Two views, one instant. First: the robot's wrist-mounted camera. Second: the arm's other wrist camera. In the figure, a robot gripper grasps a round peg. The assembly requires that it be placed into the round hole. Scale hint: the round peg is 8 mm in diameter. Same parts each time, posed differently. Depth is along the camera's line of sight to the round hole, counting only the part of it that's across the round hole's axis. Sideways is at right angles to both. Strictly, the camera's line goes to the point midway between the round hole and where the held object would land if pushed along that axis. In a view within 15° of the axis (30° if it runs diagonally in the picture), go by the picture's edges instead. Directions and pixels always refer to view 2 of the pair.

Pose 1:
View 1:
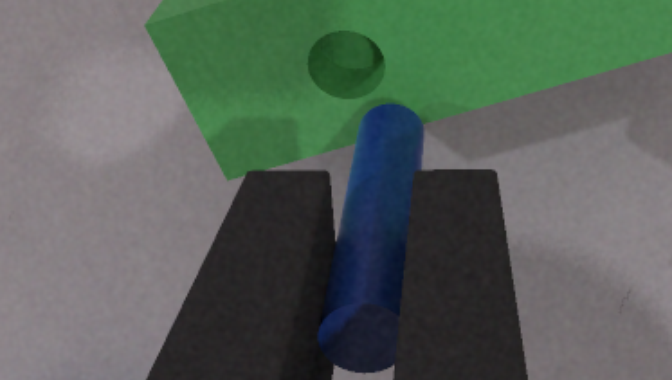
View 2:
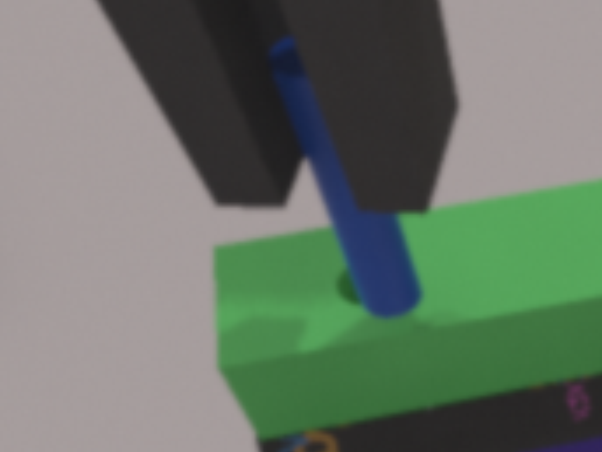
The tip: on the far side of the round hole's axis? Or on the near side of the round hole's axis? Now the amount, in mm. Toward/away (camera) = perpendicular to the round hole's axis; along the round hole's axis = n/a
near side, 8.7 mm
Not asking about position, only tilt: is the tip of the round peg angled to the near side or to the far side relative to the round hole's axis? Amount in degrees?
near side, 0.5°
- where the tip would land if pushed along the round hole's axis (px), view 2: [400, 319]

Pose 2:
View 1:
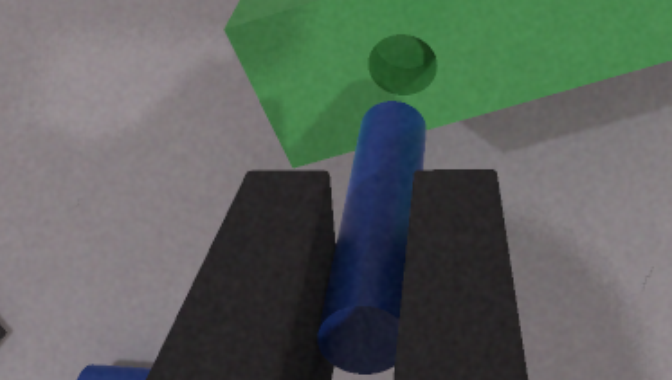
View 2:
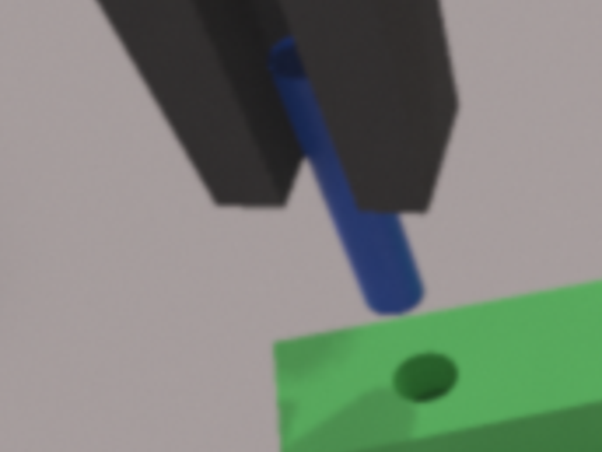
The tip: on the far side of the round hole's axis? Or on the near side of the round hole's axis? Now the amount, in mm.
0.0 mm
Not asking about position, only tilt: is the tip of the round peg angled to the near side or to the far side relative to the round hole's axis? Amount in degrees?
0.0°
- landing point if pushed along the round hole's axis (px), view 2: [425, 377]

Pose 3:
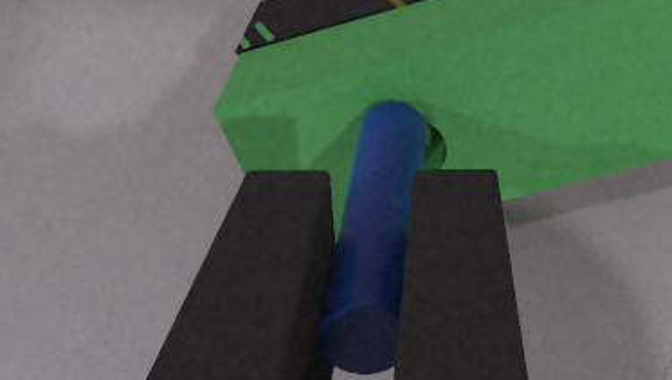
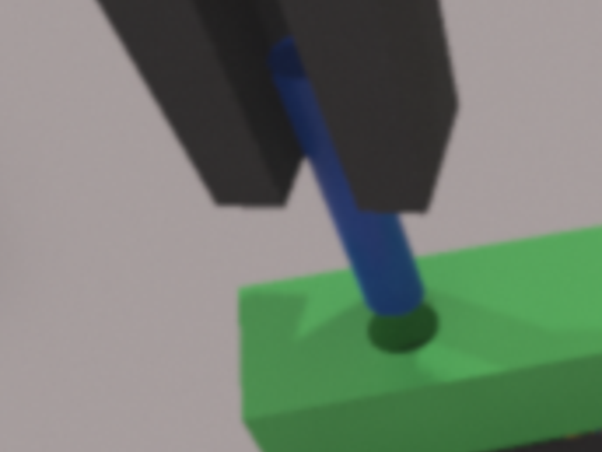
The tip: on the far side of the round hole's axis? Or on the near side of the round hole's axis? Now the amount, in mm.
far side, 4.5 mm
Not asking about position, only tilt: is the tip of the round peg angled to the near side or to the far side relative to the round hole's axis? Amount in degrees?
0.0°
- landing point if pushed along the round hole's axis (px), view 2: [398, 303]

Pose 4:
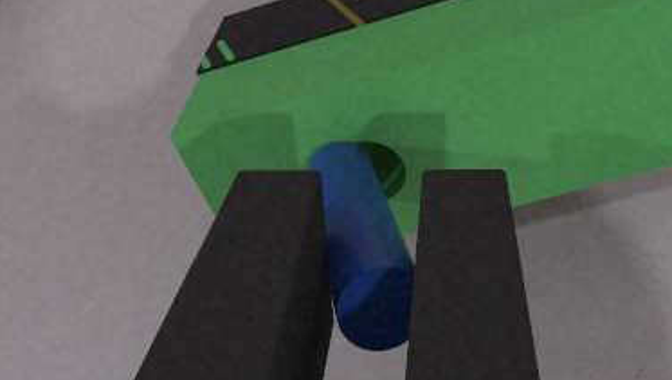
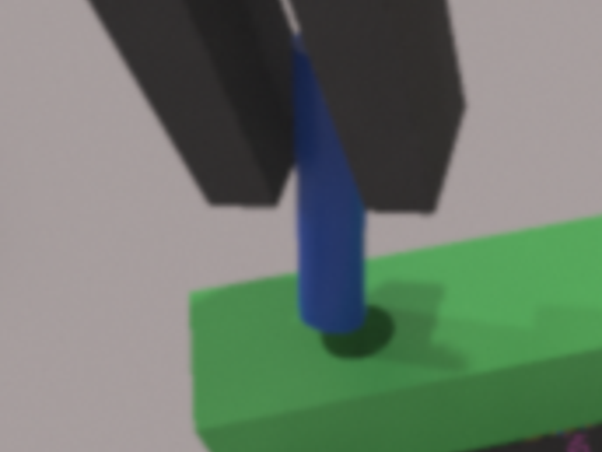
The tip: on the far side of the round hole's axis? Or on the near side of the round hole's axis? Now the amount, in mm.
far side, 2.7 mm
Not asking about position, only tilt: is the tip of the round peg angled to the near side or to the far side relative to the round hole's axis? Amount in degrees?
near side, 6.5°
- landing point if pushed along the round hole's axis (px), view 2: [335, 323]
